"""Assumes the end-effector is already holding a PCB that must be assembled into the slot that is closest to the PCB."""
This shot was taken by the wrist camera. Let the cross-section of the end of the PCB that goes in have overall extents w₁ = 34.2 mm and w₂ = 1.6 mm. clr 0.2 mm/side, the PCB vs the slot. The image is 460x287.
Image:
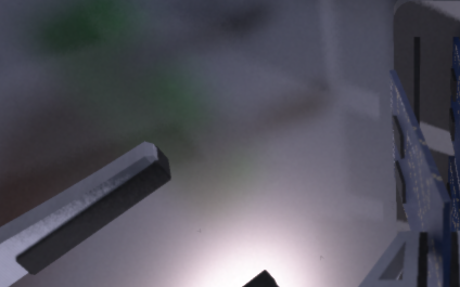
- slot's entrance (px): [416, 87]
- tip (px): [394, 125]
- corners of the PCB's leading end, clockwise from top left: [389, 69], [395, 69], [399, 175], [394, 176]
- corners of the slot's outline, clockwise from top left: [413, 36], [420, 36], [419, 133], [413, 133]
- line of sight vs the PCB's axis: 28°
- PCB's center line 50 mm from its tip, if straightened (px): [394, 226]
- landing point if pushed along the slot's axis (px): [394, 82]

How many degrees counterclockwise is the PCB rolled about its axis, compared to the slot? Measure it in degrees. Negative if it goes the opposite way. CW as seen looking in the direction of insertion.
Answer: +1

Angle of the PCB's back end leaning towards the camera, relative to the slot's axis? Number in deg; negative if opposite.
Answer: -1

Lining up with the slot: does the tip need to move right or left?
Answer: right

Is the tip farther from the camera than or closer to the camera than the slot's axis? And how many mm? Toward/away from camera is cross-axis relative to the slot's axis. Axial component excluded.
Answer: closer, 2.1 mm

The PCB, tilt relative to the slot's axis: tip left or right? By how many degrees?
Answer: left, 9°
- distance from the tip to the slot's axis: 7.7 mm
